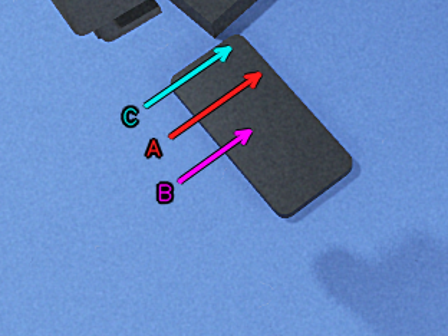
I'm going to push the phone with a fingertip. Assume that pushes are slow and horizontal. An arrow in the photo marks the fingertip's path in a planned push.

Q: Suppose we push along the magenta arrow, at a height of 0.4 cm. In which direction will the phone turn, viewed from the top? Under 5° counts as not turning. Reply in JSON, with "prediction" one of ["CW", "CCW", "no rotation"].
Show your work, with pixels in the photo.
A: The push goes from (180, 181) to (249, 131).
In the photo, it goes mostly right.
The center of mass is at (260, 123).
The push's line passes through the center of mass.
Pushing right, through the center of mass, slides it with almost no turn.
Answer: {"prediction": "no rotation"}
